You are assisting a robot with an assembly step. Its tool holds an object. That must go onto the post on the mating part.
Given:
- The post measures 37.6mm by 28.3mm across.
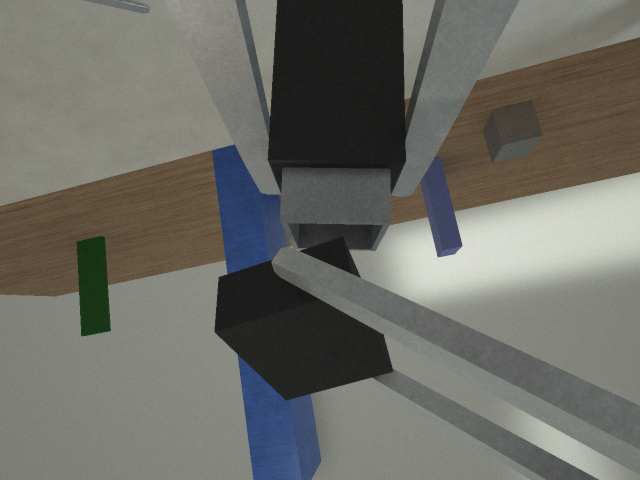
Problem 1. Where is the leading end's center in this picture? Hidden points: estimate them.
x=308, y=302
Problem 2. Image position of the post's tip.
x=334, y=238
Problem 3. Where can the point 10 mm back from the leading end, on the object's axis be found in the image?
x=312, y=331
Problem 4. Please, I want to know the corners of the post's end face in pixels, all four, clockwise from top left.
x=279, y=220, x=391, y=222, x=375, y=250, x=293, y=249
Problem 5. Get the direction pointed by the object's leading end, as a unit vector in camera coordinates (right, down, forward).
[-0.12, -0.70, 0.70]
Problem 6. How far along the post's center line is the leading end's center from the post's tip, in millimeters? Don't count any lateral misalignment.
19.3 mm
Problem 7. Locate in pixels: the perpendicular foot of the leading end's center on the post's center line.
x=333, y=302
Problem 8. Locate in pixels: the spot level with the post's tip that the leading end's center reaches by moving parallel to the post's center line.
x=310, y=237
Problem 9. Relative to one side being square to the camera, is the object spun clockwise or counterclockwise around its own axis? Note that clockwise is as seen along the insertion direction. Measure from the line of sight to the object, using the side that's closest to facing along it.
counterclockwise
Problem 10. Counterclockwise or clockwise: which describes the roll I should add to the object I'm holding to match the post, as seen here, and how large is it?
Clockwise, 15°.
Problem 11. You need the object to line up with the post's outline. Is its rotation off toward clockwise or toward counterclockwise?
It's off toward counterclockwise.
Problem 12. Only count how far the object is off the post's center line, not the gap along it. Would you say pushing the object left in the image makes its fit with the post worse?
Yes
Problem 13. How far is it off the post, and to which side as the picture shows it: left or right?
7.3 mm to the left
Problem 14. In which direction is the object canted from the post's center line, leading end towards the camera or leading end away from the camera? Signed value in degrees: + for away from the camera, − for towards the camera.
33
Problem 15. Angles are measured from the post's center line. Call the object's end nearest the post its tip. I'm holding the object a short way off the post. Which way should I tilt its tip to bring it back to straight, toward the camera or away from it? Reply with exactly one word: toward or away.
toward
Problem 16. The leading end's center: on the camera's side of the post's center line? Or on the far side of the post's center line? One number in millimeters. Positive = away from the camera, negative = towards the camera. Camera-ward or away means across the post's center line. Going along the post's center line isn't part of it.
0.3
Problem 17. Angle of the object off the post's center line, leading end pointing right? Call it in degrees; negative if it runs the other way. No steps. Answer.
-8
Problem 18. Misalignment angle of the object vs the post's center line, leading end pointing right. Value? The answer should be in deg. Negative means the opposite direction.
-8
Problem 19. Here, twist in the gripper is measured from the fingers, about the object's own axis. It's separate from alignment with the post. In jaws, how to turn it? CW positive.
+15°
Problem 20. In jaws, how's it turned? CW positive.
-15°
